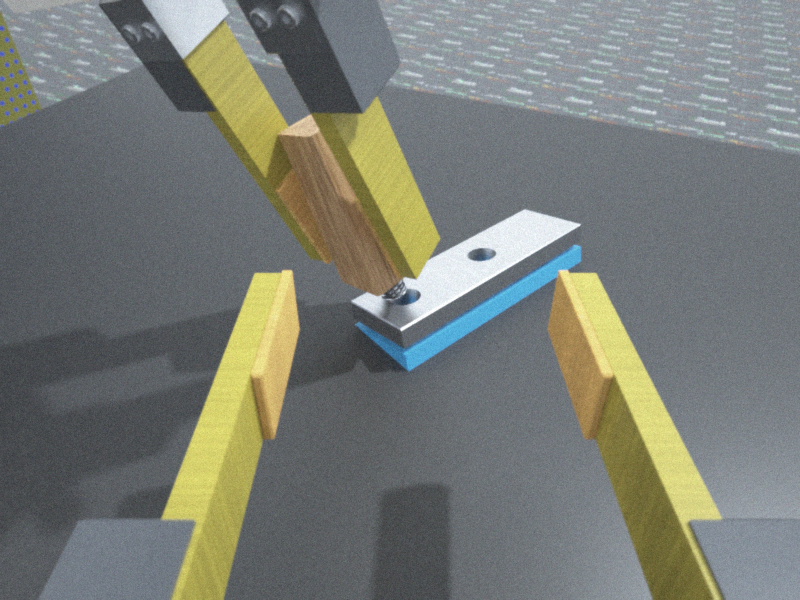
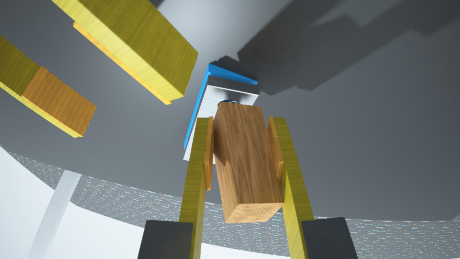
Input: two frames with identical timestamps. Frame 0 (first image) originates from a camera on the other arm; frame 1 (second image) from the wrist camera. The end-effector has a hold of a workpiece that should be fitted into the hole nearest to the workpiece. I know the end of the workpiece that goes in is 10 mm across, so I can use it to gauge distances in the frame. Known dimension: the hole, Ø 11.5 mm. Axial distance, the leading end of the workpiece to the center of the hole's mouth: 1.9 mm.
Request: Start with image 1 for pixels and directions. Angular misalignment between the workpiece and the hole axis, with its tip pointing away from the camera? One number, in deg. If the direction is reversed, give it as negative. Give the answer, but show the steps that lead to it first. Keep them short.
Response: If it were straight, the workpiece would be seen about 60° from end-on
It's seen about 59° from end-on
Its tail end leans 60 - 59 = 1° toward the camera, so its tip points away from the camera
Final answer: 1
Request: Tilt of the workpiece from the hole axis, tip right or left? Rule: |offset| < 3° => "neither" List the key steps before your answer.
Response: Tip at [394, 292]
30 mm back along its center line: [363, 221]
If it were straight, that would be at [380, 216]
The difference has a component of 17.7 px left
At about 3.0 px/mm, that's 17.7 / 3.0 = 5.9 mm
Its tail end leans asin(5.9 / 30) = 11° that way, so its tip points right
Final answer: right
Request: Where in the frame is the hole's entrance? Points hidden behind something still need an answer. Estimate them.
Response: [405, 296]
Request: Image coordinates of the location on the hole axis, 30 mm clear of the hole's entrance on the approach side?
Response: [392, 220]
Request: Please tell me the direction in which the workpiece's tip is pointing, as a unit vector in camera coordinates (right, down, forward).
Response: [0.33, 0.78, 0.53]
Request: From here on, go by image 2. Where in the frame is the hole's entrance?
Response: [227, 106]
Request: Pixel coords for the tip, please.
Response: [232, 106]
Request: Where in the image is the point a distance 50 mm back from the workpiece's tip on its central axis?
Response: [247, 182]
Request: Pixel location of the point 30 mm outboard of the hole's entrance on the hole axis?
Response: [226, 151]
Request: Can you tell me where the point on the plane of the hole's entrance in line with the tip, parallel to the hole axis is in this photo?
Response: [232, 104]
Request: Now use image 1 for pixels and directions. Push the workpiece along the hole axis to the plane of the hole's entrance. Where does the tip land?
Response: [395, 297]
